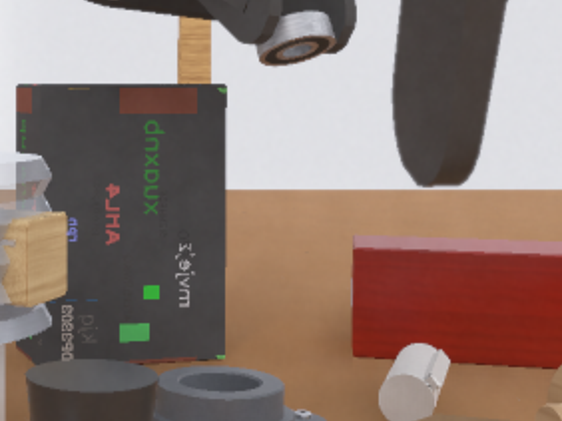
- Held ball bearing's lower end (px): [297, 50]
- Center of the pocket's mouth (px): [219, 380]
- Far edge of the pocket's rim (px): [220, 371]
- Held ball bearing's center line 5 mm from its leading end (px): [291, 29]
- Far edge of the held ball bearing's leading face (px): [299, 62]
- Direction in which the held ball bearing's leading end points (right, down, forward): [0.17, 0.93, -0.32]
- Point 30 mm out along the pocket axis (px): [220, 239]

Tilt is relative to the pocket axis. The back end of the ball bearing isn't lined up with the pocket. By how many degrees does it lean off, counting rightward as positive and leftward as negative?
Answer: -14°

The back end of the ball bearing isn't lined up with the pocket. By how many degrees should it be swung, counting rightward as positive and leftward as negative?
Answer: +14°

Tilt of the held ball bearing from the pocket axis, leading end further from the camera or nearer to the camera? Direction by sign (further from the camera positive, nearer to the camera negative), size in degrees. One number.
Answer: -19
